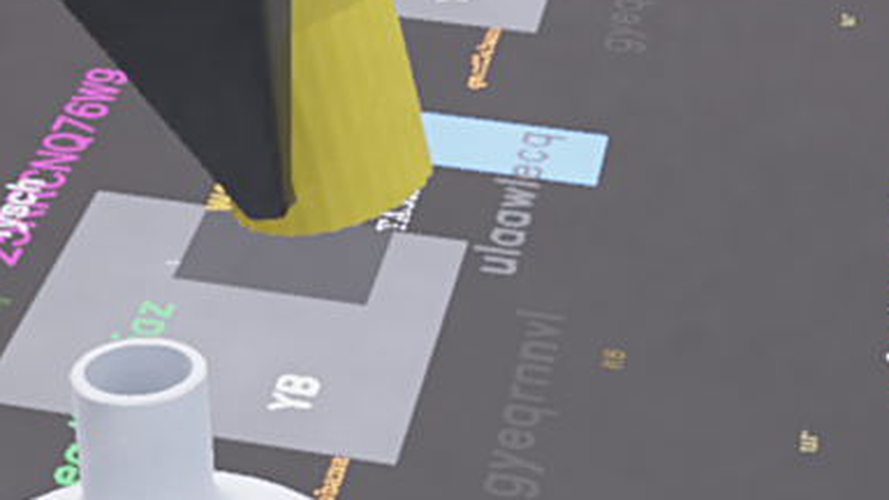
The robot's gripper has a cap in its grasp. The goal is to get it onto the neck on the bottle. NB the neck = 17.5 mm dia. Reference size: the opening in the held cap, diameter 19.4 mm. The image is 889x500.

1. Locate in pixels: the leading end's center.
[331, 185]

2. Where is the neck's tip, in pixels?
[138, 369]

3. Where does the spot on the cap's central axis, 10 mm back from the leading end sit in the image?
[312, 111]

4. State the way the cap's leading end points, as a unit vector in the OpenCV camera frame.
[0.26, 0.86, 0.44]

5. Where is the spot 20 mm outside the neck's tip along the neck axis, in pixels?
[126, 228]

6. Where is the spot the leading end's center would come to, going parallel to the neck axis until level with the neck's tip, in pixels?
[341, 397]

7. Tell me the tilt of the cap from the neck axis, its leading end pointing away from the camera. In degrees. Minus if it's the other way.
0

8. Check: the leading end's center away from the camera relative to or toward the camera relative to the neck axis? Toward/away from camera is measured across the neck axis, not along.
Toward

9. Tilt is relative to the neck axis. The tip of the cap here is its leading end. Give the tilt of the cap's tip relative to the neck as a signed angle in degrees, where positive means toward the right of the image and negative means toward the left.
+11°
